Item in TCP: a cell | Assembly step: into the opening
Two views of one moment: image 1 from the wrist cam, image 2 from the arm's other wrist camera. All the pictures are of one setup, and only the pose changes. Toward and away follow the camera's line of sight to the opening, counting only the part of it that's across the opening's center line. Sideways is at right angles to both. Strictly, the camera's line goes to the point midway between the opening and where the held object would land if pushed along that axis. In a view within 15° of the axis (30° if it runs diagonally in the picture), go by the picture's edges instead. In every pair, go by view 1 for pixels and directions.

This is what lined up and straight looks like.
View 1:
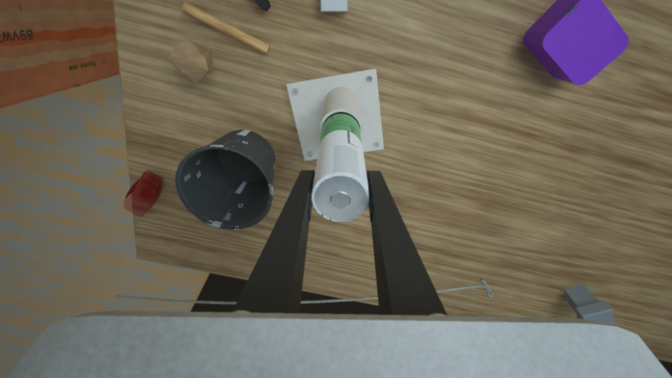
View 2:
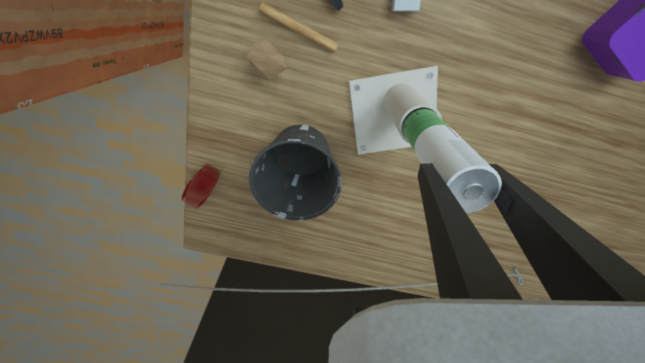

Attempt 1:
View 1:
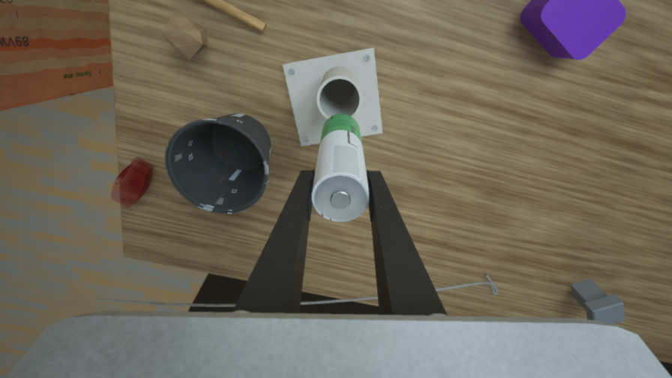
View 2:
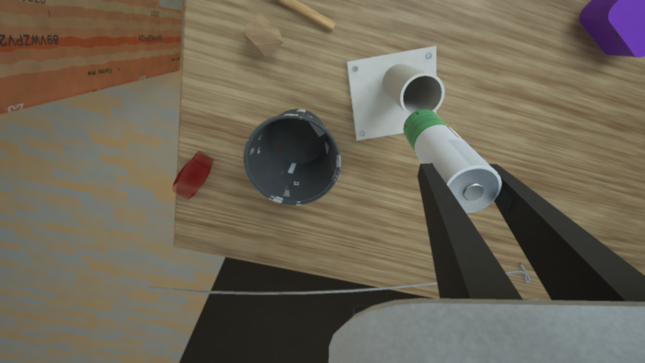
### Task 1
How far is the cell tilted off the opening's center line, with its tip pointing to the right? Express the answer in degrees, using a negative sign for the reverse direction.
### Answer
1

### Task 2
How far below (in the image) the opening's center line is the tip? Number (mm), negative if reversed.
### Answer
16.8

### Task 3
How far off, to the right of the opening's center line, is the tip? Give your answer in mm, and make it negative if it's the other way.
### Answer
0.9

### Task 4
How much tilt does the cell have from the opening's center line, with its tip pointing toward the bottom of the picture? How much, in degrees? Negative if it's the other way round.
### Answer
-4

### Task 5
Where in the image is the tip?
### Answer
(341, 132)

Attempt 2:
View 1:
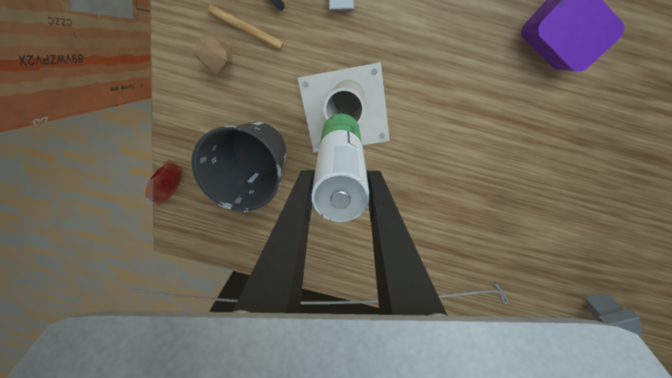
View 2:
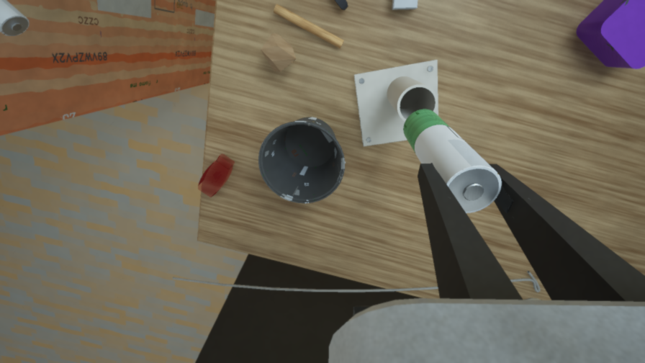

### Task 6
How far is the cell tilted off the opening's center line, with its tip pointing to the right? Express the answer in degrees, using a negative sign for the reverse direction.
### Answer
-4

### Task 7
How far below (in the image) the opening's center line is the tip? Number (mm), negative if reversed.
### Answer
9.1

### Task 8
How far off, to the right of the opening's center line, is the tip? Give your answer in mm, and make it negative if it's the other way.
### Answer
-0.4

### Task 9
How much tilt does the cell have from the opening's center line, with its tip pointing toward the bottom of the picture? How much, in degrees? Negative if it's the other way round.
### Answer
-6

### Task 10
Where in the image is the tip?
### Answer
(341, 132)

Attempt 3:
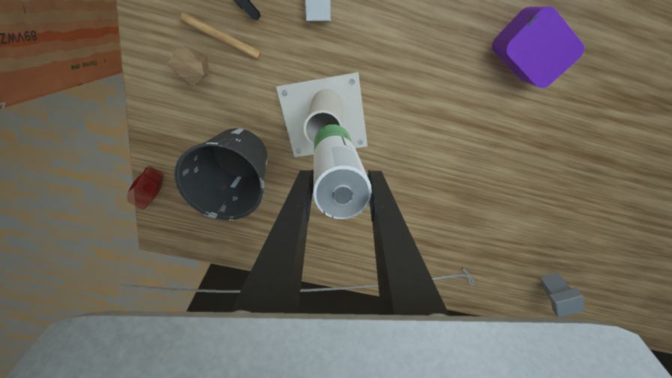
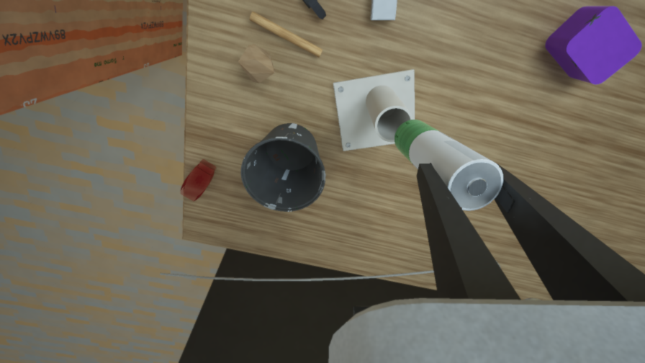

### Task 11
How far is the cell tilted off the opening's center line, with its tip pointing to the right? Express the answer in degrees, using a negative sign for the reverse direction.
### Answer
-4

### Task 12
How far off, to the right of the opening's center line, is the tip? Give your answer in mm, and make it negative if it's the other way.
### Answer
6.3

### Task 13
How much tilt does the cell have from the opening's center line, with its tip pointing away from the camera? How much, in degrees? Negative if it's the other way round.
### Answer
8

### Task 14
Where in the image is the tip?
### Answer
(332, 142)

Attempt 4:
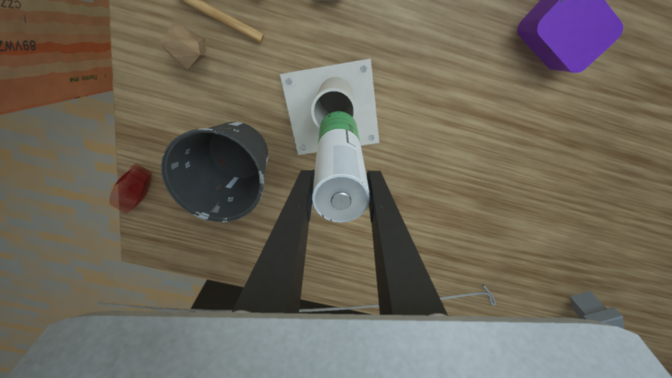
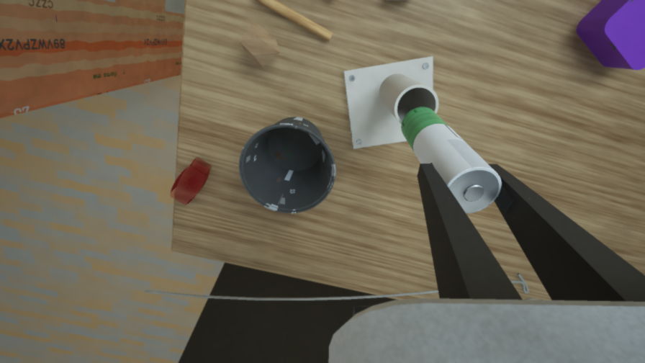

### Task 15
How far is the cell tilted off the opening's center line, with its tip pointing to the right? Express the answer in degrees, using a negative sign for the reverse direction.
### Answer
-1

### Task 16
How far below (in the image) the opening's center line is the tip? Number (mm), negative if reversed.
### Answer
9.6

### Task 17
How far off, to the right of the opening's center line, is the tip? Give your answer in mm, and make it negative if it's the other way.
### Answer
2.6

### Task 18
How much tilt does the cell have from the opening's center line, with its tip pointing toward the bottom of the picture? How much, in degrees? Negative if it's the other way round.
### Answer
-6

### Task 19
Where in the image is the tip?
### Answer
(338, 129)

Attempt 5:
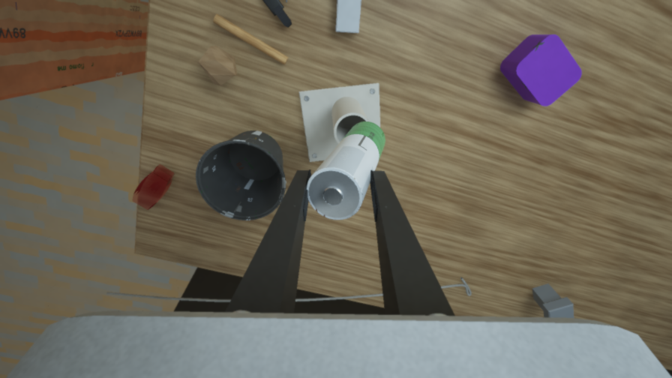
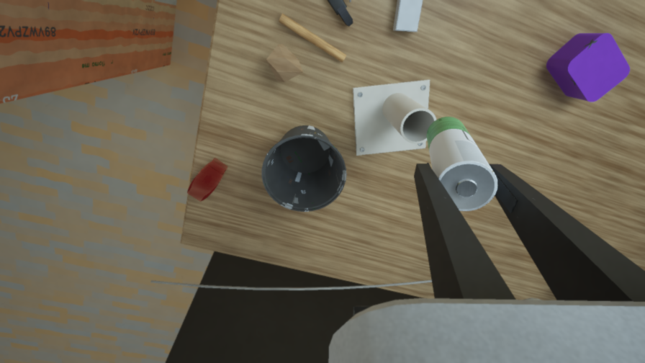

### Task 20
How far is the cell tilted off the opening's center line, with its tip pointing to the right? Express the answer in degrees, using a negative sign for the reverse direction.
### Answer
16

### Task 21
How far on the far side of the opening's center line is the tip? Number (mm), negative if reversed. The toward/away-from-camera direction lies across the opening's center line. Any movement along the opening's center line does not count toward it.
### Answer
-2.2

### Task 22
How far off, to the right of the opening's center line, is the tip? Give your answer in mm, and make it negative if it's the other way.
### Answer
6.1

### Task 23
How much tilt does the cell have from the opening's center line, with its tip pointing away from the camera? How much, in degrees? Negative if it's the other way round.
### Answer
7

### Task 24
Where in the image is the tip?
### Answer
(366, 139)
